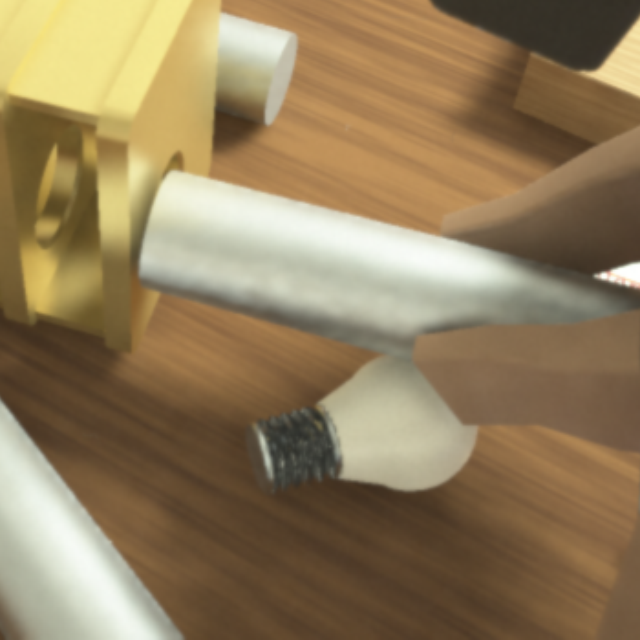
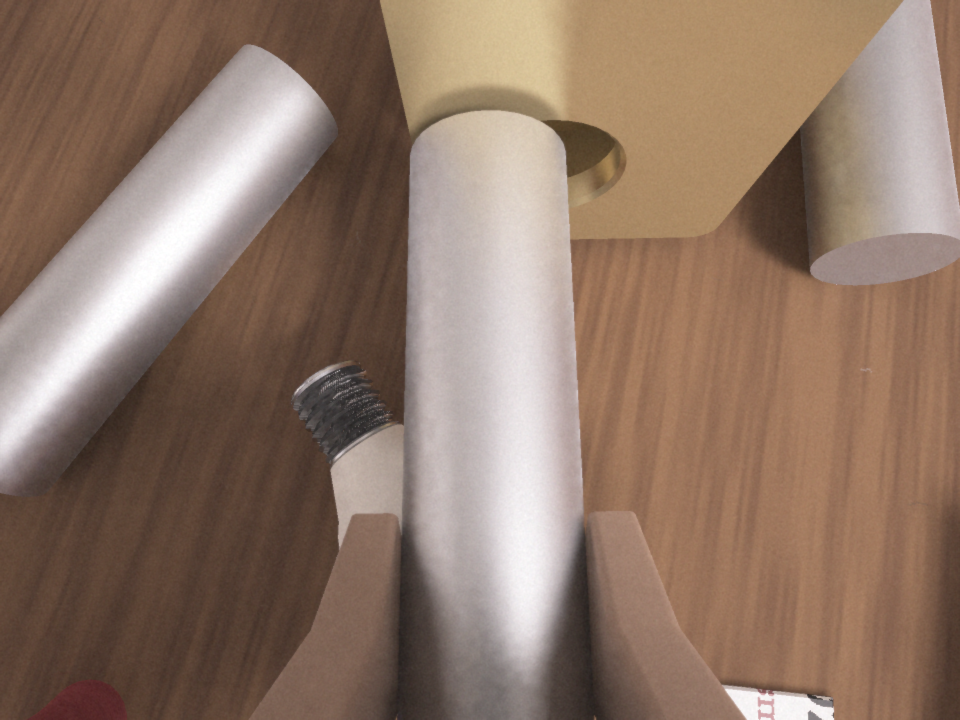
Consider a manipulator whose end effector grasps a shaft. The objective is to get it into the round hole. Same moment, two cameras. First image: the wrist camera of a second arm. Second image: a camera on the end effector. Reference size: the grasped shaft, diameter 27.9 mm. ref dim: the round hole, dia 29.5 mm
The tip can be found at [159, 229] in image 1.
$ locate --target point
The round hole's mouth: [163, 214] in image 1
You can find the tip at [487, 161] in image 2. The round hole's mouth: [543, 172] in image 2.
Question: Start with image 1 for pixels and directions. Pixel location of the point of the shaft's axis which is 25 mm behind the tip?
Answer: [264, 256]

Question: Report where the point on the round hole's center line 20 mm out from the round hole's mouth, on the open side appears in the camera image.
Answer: [243, 235]

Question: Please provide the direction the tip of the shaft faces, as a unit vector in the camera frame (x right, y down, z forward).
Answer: [-0.95, -0.24, 0.19]

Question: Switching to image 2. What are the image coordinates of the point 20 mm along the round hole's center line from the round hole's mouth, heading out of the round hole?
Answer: [547, 268]

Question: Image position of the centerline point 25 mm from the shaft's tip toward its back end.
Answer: [489, 291]

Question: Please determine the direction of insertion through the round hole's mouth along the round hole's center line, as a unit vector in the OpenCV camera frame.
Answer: [-0.01, -0.97, 0.24]

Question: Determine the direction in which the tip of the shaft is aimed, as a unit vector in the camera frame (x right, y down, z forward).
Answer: [-0.01, -0.97, 0.24]

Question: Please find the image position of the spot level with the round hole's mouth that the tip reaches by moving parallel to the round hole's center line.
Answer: [487, 150]

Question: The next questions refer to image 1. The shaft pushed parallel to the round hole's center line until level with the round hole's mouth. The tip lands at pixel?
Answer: [149, 226]

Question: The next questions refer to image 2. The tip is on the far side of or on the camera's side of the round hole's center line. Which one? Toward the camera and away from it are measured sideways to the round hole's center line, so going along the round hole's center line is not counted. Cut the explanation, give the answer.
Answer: Camera's side

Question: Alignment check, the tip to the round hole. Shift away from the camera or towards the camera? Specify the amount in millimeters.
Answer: 8.2 mm away

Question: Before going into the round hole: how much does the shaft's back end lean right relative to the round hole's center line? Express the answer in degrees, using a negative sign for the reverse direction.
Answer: 0
